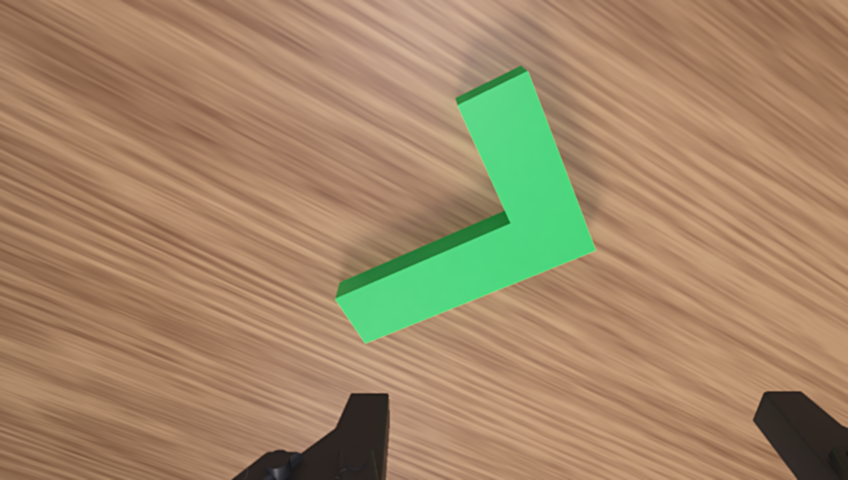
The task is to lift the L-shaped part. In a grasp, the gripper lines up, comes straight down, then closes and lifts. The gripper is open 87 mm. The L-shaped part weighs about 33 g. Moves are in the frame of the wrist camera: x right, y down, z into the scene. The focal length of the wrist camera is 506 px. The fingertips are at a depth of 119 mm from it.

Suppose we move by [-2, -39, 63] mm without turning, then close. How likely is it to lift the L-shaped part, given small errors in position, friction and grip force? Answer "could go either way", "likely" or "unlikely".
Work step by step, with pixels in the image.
Open fingertips: [395, 243] and [636, 242]
Their height above the table: 6 mm
Way in: clear.
The fingers overlap it by 6 mm from their tips.
Width at the pads: 46 mm
Once gripped, the pads press on it about 25° from head-on.
Weight: about 33 g
Center of mass: [477, 231], 14 mm horizontally from the middle of where it's gripped
The pads can hold that.
Answer: likely

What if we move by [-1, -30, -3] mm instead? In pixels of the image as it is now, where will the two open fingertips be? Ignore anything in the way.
[382, 281] and [760, 280]

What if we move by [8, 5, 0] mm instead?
[422, 428] and [790, 427]
